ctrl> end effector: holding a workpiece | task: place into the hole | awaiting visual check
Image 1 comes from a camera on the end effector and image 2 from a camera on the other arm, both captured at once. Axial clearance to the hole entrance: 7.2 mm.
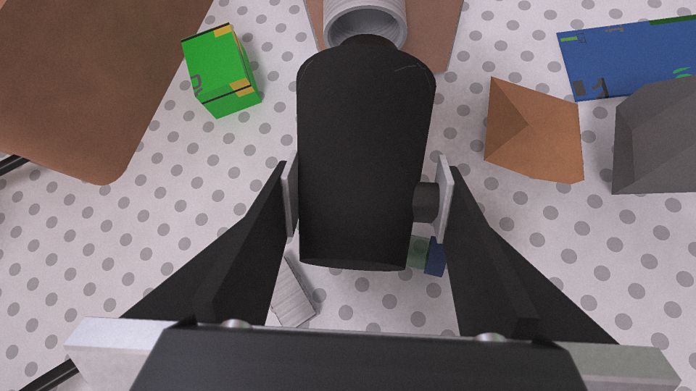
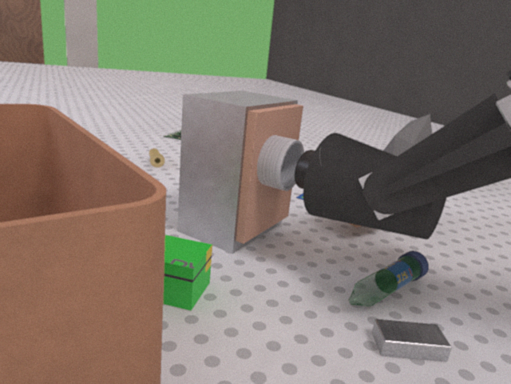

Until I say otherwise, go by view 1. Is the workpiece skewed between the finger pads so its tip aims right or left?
right

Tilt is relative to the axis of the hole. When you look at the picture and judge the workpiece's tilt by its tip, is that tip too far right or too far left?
The tip is too far right.

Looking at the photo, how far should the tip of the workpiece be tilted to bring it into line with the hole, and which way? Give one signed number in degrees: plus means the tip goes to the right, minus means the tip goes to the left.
-5.6°

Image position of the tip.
(367, 55)

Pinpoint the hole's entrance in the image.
(365, 37)

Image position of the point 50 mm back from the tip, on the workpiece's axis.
(357, 196)

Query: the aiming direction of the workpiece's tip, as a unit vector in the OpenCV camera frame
[0.08, -0.96, 0.27]

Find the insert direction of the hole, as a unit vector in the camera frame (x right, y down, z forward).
[-0.02, -0.96, 0.28]

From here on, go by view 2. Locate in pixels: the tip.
(304, 168)

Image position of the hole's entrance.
(292, 165)

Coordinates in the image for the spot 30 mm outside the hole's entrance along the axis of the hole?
(343, 179)

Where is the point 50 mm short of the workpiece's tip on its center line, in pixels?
(393, 195)

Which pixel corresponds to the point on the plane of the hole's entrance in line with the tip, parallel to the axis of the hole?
(293, 165)

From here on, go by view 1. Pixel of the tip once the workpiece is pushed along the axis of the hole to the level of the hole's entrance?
(367, 37)

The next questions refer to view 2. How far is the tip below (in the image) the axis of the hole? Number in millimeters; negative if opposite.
0
